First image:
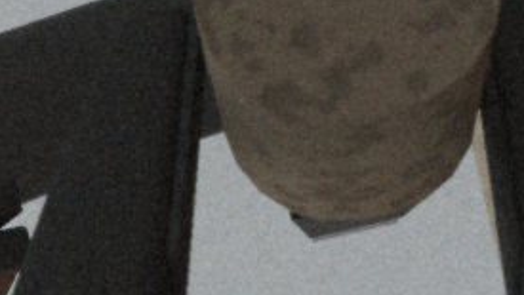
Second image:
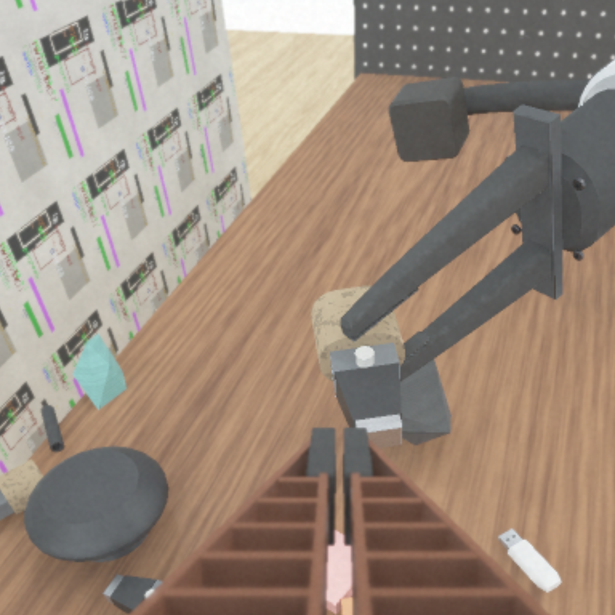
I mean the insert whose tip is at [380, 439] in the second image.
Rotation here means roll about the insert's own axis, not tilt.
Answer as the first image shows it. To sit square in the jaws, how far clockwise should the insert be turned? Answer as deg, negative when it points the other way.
12.2

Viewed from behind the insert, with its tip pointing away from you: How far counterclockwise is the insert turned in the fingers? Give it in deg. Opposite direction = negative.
12.2

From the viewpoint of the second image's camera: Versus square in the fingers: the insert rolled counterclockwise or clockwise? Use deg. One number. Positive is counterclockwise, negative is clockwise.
-12.2

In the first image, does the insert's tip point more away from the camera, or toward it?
away

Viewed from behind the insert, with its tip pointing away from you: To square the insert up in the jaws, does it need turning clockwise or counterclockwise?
clockwise
